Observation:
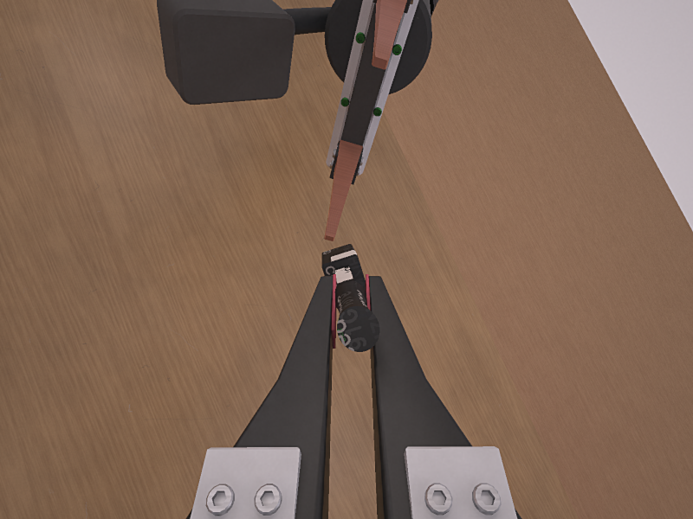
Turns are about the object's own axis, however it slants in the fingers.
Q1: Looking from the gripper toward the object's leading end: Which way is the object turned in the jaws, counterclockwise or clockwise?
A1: counterclockwise
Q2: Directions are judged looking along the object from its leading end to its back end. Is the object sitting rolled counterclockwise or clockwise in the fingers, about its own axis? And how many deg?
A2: clockwise, 17°
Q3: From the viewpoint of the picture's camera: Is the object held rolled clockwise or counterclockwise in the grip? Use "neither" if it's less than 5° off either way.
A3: counterclockwise
